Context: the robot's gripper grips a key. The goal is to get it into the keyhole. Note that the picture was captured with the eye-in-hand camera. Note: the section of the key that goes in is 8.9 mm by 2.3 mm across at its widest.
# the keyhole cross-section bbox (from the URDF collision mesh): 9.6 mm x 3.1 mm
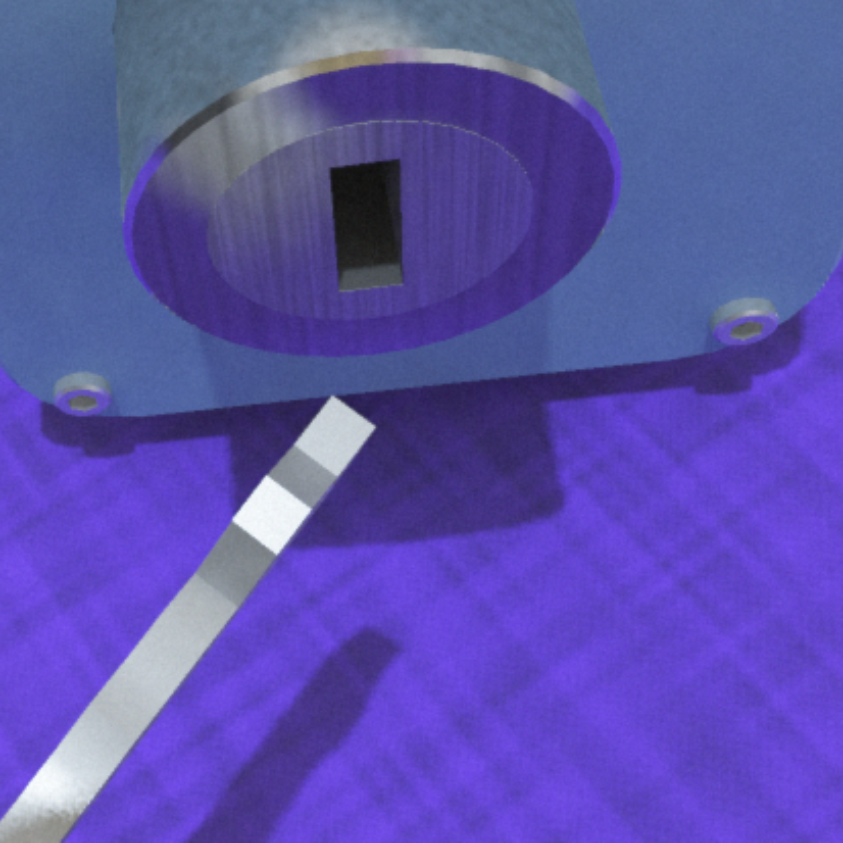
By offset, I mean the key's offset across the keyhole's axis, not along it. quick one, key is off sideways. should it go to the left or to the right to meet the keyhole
to the right

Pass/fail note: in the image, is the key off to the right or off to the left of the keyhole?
Off to the left

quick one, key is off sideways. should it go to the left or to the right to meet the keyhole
to the right

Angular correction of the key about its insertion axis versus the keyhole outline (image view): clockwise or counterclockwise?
counterclockwise

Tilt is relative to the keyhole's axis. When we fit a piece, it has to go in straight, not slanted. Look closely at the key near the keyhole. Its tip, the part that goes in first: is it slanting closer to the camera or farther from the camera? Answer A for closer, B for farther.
A

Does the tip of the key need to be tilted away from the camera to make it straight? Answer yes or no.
yes

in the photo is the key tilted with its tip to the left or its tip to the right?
right

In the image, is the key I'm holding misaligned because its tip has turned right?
Yes

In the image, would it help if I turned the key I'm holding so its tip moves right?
No

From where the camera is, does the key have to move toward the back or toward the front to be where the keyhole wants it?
front

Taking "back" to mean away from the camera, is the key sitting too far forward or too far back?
too far back

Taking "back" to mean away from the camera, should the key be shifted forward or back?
forward
